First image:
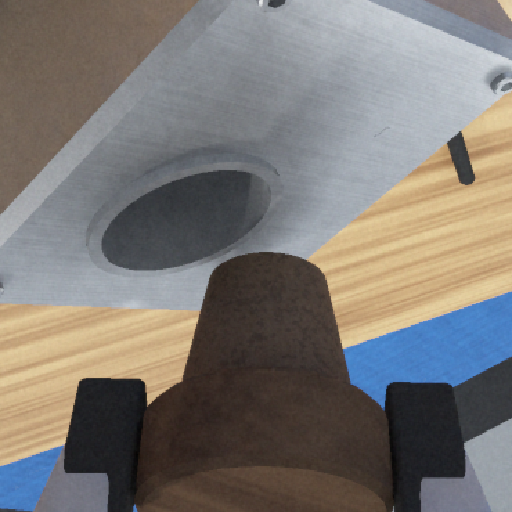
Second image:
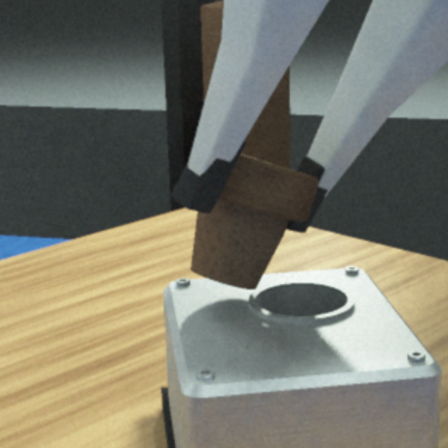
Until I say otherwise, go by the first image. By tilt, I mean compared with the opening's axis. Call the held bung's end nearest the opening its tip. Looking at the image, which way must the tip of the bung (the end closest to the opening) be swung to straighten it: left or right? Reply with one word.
left
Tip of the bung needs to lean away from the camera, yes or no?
No
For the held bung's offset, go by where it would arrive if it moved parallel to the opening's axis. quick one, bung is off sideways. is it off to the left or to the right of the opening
to the right
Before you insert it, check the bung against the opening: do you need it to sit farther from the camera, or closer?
Closer
